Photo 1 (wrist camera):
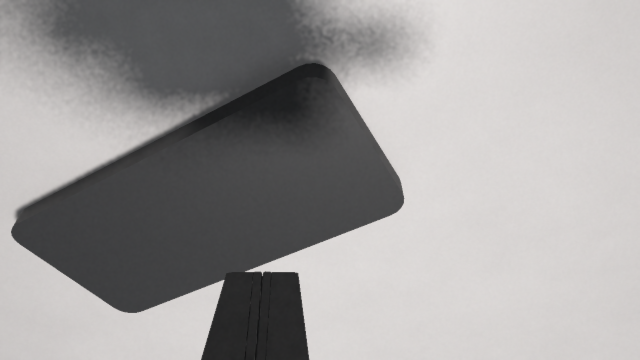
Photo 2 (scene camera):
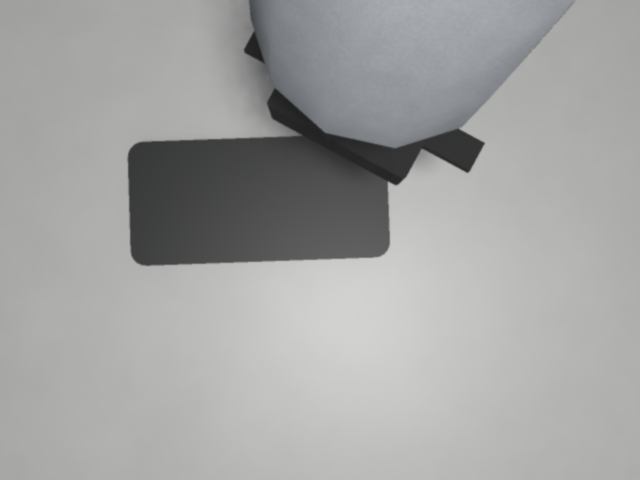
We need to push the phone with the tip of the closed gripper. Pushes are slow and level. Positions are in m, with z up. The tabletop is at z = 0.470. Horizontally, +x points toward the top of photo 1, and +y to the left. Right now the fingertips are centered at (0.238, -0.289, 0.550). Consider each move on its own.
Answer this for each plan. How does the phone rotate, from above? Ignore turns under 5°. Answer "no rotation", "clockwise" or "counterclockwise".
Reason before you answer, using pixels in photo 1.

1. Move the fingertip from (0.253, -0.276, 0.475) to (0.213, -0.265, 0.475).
Center of mass: (205, 211)
Path: (233, 57) to (215, 154)
The line of the push goes through the center of mass.
The fingertip meets that side 45° from head-on, so it slides along it, and the force ends up left of the center of mass.
That turns it clockwise.
Answer: clockwise

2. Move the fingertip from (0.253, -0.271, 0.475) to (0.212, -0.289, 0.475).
Center of mass: (205, 211)
Path: (216, 58) to (280, 156)
Looking along the push, its line passes 0.042 m left of the center of mass.
Pushing on the left turns it clockwise.
Answer: clockwise

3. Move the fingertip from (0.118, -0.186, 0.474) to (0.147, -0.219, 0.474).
Center of mass: (205, 211)
Path: (82, 305) to (135, 266)
Looking along the push, its line passes 0.002 m right of the center of mass.
That leaves almost no lever to turn it.
Answer: no rotation
